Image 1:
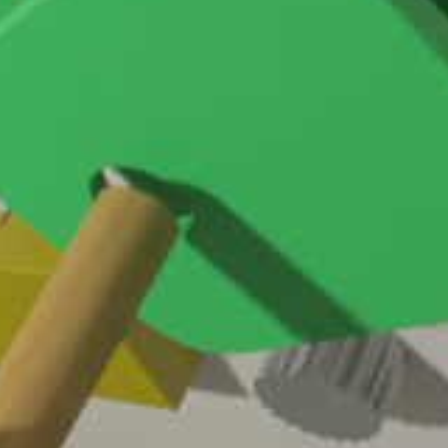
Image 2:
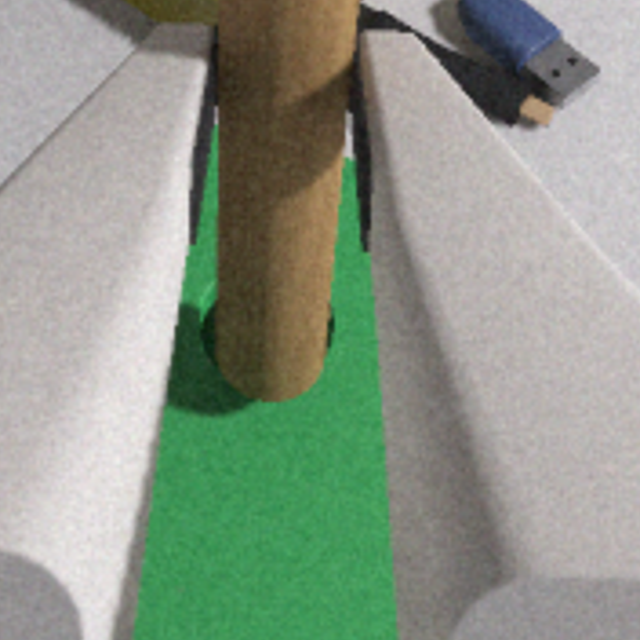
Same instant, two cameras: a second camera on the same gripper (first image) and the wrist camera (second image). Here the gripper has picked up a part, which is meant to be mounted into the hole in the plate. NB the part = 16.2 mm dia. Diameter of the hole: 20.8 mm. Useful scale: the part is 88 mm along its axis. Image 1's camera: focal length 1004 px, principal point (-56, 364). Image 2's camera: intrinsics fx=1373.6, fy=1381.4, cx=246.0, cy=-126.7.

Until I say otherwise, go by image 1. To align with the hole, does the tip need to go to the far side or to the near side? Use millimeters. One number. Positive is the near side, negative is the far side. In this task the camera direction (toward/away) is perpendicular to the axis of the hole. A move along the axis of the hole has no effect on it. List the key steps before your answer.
Image 1: tip at (142, 210), hole at (140, 205)
Image 2: tip at (270, 355), hole at (264, 321)
Let g be the gap along the axis, d the offset away from image 1's camera, and s the offset to the right in image 1
s ≈ 0.7 mm
In image 1 it looks 0.8 mm out along the axis: 0.85 g + 0.53 d = 0.8
In image 2 it looks -4.7 mm out along the axis: 0.45 g + 0.87 d - 0.17 s = -4.7
Solving: g = 6.2 mm, d = -8.5 mm
So: -8.5
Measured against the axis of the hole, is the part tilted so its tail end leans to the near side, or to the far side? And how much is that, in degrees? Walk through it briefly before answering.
Tip at (142, 210)
30 mm back along its center line: (63, 348)
If it were straight, that would be at (69, 345)
The difference has a component of 6.7 px to the far side
At about 2.3 px/mm, that's 6.7 / 2.3 = 2.9 mm
Its tail end leans asin(2.9 / 30) = 6° that way, so its tip points to the near side
So: 6° to the far side
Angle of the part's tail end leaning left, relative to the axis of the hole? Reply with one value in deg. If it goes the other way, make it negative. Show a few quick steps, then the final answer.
Tip at (142, 210)
30 mm back along its center line: (63, 348)
If it were straight, that would be at (69, 345)
The difference has a component of 4.6 px left
At about 5.84 px/mm, that's 4.6 / 5.84 = 0.8 mm
Its tail end leans asin(0.8 / 30) = 2° that way, so its tip points right
So: 2
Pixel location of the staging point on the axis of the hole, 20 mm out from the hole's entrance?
(96, 288)
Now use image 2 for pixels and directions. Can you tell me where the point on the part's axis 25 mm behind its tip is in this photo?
(275, 255)
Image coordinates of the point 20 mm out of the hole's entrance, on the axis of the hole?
(267, 256)
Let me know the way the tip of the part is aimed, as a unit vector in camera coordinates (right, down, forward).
[-0.02, 0.77, 0.63]
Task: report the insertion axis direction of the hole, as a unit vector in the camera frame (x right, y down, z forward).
[-0.01, 0.71, 0.71]
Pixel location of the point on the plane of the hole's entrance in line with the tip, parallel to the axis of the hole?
(269, 374)
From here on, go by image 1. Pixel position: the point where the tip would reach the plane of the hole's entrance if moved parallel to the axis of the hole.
(156, 184)
